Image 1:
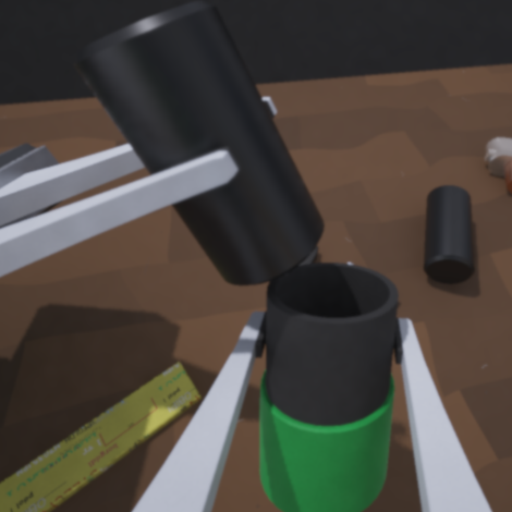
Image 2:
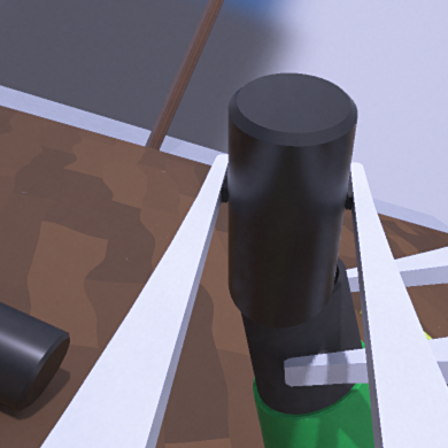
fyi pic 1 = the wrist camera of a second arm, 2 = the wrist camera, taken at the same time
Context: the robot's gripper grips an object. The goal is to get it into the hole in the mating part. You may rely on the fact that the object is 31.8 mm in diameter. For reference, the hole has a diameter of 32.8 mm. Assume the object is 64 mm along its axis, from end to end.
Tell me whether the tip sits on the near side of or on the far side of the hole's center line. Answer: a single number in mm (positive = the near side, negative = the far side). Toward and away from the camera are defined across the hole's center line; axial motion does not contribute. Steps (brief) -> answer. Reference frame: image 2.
Image 2: tip at [281, 279], hole at [292, 280]
Image 1: tip at [276, 250], hole at [333, 288]
Let g be the gap along the axis, d the offset away from image 2's camera, and s the offset to the right in image 2
s ≈ -3.4 mm
In image 2 it looks 1.2 mm out along the axis: 0.89 g + 0.46 d + 0.01 s = 1.2
In image 1 it looks -16.9 mm across the axis (right is positive): 1.0 d + 0.08 s = -16.9
Solving: g = 10.0 mm, d = -16.6 mm
Answer: 16.6
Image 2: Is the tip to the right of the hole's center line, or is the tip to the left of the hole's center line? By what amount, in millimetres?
Left, 3.4 mm
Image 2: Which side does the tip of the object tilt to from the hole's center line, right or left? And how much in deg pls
Left, 11°
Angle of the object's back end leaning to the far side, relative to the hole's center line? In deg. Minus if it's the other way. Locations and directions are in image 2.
-27
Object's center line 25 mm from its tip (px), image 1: [232, 176]
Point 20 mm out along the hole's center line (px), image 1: [336, 222]
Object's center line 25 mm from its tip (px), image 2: [285, 218]
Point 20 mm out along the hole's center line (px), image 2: [280, 224]
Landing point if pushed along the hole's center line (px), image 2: [288, 312]
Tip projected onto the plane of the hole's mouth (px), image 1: [275, 282]
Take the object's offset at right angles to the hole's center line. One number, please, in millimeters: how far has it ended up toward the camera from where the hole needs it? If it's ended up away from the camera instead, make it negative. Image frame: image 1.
-3.3 mm
